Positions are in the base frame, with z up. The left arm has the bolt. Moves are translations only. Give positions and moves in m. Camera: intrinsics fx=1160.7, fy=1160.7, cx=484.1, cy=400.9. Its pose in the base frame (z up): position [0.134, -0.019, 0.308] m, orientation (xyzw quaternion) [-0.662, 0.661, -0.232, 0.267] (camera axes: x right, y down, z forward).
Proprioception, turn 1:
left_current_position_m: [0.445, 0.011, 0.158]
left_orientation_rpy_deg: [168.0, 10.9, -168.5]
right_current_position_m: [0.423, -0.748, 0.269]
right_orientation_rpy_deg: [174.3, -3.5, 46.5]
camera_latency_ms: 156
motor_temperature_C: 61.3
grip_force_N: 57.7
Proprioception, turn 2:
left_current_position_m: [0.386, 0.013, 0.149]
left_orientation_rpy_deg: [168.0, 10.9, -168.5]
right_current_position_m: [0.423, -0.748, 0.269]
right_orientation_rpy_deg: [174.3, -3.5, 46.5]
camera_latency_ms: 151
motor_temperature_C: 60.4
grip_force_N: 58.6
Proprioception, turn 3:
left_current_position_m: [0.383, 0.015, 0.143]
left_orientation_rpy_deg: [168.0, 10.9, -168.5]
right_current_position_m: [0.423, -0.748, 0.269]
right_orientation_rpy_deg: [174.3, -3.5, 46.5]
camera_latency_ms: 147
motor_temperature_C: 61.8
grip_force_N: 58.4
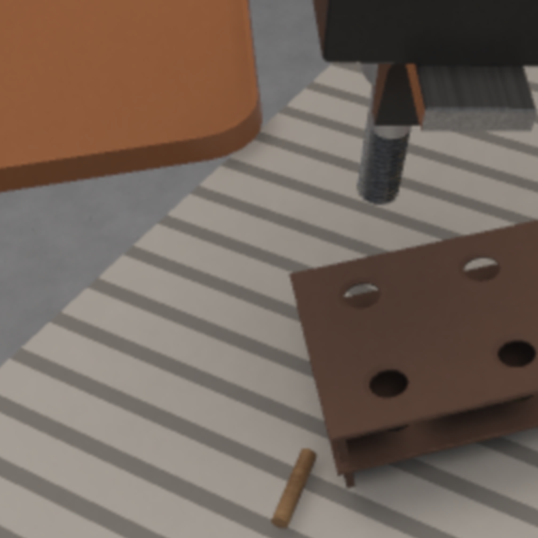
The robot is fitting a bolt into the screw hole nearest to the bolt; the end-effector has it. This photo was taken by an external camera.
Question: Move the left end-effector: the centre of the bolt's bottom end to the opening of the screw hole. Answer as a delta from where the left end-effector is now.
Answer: [-0.001, 0.005, -0.077]
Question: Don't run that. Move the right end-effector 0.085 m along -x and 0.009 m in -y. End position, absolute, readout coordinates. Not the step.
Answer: [0.338, -0.757, 0.269]
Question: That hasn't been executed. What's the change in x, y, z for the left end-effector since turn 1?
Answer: [-0.062, 0.004, -0.015]
